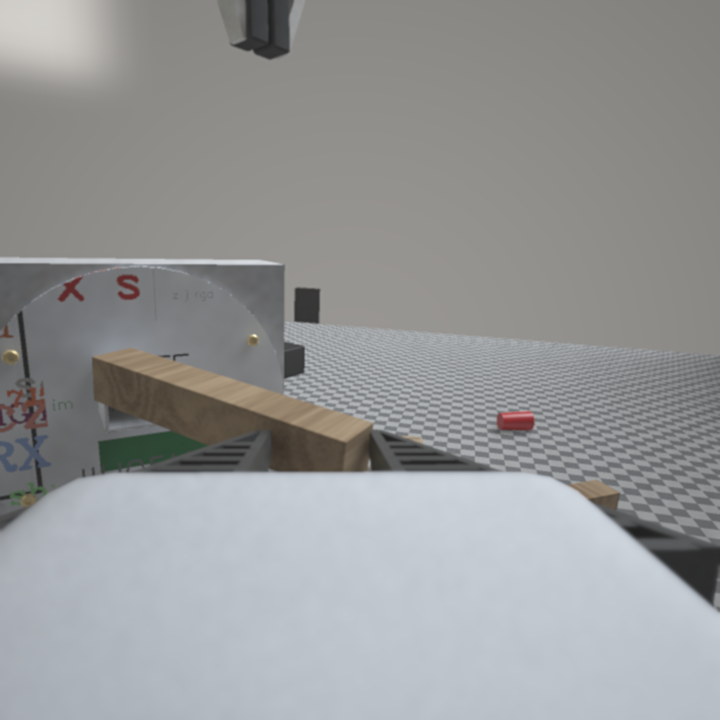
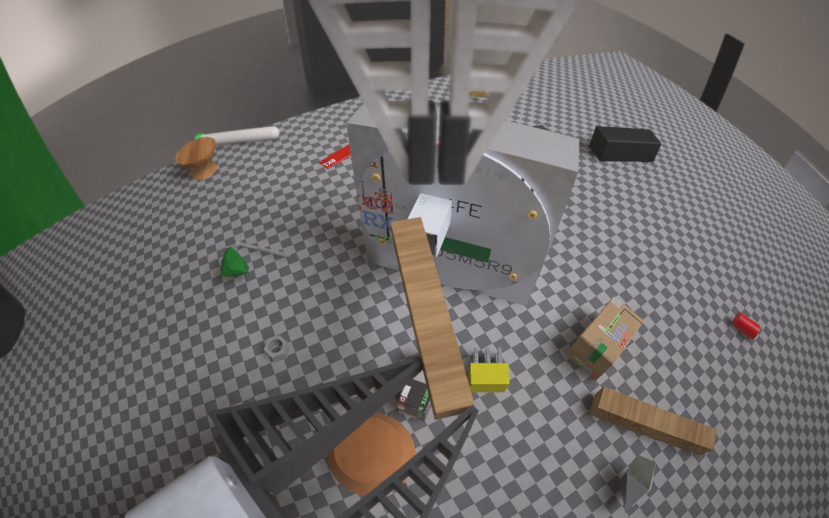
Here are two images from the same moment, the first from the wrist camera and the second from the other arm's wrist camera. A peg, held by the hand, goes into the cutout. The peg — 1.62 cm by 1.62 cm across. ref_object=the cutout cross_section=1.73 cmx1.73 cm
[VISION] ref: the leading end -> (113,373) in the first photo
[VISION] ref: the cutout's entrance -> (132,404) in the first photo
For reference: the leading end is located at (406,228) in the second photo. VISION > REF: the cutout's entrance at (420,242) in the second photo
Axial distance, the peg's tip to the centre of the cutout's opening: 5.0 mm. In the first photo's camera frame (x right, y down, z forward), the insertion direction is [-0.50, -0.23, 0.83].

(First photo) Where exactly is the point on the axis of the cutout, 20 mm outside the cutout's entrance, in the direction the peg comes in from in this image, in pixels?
(141,421)
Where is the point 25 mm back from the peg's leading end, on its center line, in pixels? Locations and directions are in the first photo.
(162,390)
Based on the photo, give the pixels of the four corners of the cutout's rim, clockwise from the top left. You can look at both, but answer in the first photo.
(106,385), (155,380), (157,422), (109,429)
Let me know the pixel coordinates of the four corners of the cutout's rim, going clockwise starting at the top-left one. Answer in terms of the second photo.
(406,228), (435,235), (434,255), (406,248)
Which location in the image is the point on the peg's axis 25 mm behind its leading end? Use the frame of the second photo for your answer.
(416,266)
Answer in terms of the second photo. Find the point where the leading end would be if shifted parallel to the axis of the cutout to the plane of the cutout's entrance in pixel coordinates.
(409,222)
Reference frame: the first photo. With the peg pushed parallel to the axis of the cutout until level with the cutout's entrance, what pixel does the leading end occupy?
(111,370)
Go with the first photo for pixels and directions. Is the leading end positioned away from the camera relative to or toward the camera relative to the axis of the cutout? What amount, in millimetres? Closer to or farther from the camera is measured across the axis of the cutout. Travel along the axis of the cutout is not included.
15.7 mm toward
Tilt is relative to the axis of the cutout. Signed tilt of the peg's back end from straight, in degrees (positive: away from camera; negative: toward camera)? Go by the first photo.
+16.7°
